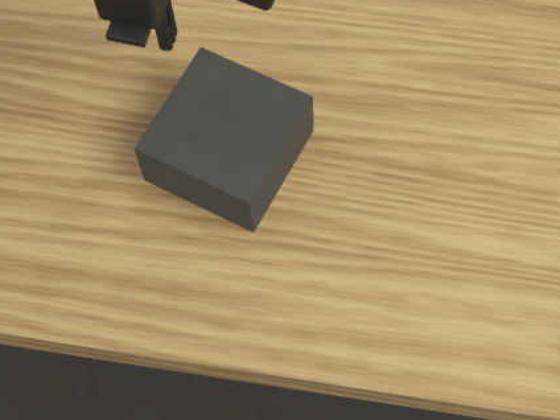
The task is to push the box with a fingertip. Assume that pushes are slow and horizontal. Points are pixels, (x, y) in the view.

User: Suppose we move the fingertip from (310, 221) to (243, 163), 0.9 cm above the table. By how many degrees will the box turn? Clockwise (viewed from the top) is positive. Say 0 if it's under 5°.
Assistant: 0
